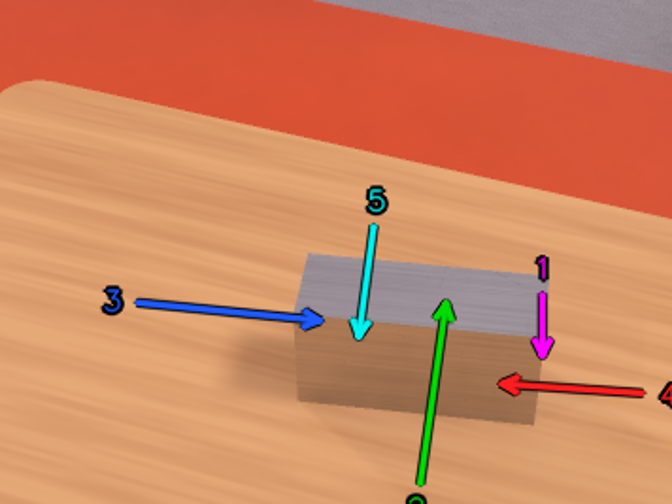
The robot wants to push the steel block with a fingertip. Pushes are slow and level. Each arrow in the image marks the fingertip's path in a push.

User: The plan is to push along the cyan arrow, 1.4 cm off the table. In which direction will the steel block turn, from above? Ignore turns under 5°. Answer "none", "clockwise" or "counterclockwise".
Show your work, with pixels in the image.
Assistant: The push goes from [373, 226] to [358, 336].
In the image, it goes mostly down.
The center of mass is at [421, 339]. Projected to the push's height, it's at [421, 351].
The push's line passes left of the center of mass.
Pushing down, left of the center of mass, turns it counterclockwise.
Answer: counterclockwise
